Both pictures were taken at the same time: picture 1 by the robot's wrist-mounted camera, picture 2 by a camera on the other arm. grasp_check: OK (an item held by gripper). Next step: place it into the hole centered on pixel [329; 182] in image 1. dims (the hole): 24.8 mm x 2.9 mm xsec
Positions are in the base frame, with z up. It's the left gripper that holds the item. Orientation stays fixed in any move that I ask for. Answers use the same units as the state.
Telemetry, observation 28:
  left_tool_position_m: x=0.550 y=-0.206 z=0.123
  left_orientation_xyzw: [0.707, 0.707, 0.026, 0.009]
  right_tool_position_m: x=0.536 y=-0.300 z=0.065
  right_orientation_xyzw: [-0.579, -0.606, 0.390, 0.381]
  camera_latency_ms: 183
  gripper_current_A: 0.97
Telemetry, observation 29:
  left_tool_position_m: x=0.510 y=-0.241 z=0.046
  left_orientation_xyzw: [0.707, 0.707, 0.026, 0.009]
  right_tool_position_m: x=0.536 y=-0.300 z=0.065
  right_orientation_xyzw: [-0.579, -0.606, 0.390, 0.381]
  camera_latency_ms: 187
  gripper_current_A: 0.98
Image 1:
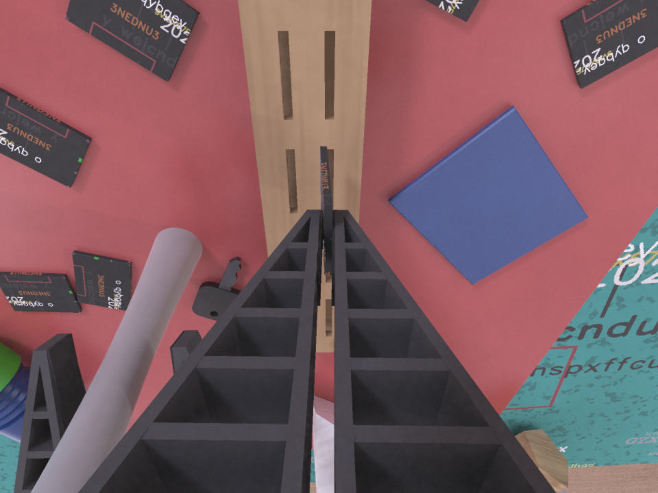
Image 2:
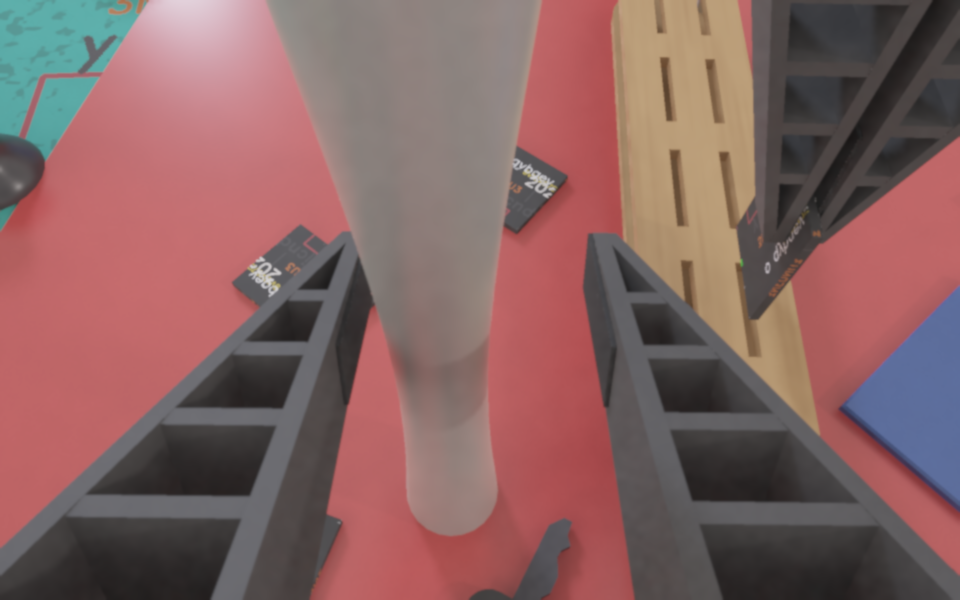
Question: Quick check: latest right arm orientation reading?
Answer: [-0.579, -0.606, 0.390, 0.381]
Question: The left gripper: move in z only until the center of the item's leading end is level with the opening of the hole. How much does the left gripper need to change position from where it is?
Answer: x=0.000 y=0.000 z=-0.007
